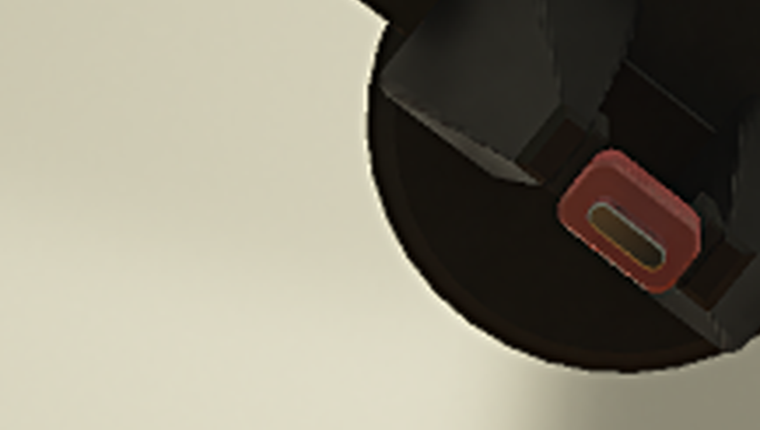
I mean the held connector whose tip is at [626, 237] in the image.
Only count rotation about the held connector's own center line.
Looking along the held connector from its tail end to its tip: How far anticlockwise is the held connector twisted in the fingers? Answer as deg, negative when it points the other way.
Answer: 0
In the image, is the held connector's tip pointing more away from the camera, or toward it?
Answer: Toward
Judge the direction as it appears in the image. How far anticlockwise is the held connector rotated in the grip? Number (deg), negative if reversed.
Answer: 0
